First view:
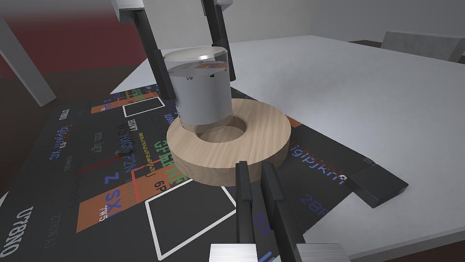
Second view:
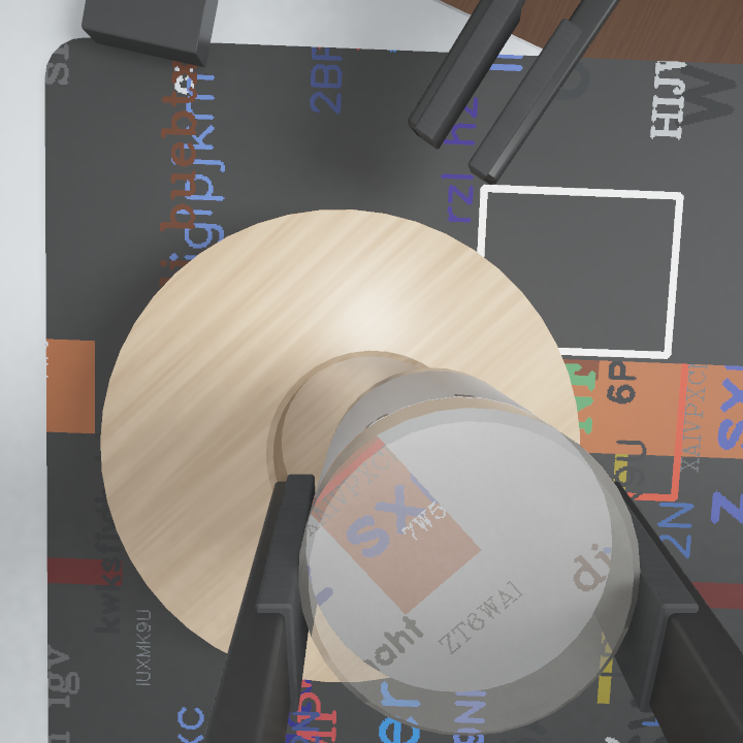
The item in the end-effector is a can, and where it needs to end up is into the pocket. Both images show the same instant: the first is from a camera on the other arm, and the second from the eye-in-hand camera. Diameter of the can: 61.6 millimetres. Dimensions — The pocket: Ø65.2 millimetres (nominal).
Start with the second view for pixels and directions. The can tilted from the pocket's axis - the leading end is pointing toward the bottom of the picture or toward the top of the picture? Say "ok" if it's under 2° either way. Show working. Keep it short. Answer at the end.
Leading end at [430, 469]
50 mm back along its center line: [452, 531]
If it were straight, that would be at [452, 525]
The difference has a component of 5.5 px toward the bottom of the picture
At about 4.51 px/mm, that's 5.5 / 4.51 = 1.2 mm
Its tail end leans asin(1.2 / 50) = 1° that way, so its leading end points toward the top of the picture
Answer: ok
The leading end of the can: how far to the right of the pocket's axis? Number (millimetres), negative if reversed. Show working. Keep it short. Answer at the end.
Leading end at [430, 469], pocket at [371, 456]
Gap along the axis ≈ 17.0 mm
Pushed straight in, it lands at [425, 456]
Its miss has a component of 53.3 px to the right
Scale that way ≈ 3.07 px/mm
Offset = 53.3 / 3.07 = 17.4 mm
Answer: 17.4
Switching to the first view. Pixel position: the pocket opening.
[221, 126]
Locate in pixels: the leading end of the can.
[207, 119]
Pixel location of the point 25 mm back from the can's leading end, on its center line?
[203, 99]
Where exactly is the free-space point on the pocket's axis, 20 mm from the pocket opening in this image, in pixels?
[219, 112]
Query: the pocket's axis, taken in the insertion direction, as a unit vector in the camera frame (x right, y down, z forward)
[0.06, 0.82, 0.57]
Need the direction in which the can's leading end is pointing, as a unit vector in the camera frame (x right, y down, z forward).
[0.08, 0.83, 0.55]
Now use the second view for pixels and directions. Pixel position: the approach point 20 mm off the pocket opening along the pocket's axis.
[372, 471]
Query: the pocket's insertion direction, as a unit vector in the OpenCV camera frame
[0.00, -0.08, 1.00]
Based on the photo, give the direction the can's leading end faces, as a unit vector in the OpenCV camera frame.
[0.00, -0.11, 0.99]
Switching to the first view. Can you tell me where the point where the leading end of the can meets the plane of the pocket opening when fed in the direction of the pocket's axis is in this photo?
[209, 131]
